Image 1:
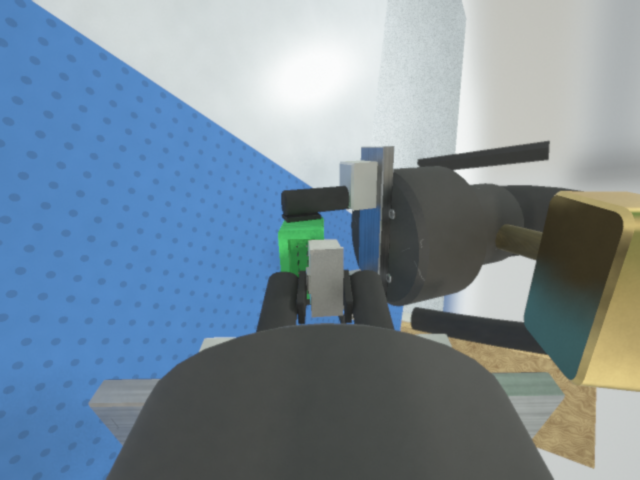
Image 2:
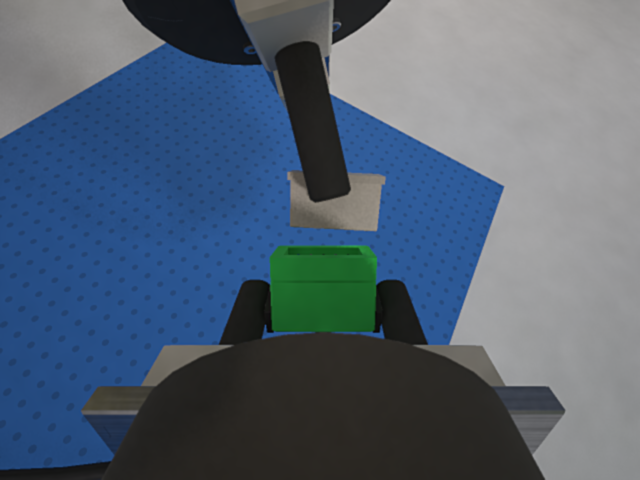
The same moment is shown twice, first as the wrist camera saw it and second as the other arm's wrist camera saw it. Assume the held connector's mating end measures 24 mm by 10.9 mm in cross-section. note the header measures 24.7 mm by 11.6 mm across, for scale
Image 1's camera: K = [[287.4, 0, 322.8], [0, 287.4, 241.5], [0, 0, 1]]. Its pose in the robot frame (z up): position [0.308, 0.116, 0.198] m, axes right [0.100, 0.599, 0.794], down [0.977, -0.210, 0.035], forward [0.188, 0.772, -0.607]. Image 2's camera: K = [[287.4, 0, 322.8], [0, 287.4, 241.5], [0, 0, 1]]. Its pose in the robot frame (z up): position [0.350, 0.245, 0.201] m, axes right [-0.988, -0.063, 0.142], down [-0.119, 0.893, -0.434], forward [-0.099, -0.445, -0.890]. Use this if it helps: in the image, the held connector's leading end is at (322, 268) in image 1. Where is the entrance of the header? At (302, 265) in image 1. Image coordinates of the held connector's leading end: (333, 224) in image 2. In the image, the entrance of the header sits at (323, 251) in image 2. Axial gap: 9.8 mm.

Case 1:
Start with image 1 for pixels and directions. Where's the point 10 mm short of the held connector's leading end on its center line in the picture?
(325, 278)
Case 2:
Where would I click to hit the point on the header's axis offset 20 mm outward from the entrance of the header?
(299, 287)
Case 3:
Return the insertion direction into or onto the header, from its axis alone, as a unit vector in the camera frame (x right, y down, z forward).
[0.00, -0.32, 0.95]
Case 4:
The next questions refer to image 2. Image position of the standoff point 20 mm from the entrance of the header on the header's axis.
(323, 189)
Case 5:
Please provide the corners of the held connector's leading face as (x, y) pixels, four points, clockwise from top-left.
(294, 219), (371, 222), (376, 231), (290, 227)
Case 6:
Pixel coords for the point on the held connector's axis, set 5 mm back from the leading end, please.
(334, 208)
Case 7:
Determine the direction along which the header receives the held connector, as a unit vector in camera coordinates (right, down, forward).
[0.00, 0.98, 0.18]
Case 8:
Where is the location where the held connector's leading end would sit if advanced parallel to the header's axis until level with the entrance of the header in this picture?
(332, 257)
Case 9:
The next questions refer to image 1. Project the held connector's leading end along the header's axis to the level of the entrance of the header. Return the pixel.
(322, 259)
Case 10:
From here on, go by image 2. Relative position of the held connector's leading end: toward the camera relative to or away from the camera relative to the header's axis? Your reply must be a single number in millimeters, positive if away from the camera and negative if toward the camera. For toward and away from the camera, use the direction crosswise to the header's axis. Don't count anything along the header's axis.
-8.7
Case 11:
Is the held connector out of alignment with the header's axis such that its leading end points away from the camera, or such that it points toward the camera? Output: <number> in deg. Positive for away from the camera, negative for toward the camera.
+6.1
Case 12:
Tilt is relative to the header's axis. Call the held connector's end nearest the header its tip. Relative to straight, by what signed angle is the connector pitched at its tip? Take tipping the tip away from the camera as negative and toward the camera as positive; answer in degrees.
-6.1°
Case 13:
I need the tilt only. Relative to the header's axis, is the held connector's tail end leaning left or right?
right
